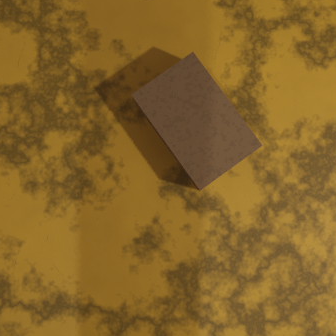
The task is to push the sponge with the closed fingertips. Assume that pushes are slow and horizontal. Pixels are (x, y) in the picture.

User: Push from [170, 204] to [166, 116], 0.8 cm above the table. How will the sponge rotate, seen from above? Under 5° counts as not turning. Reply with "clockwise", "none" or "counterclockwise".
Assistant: clockwise
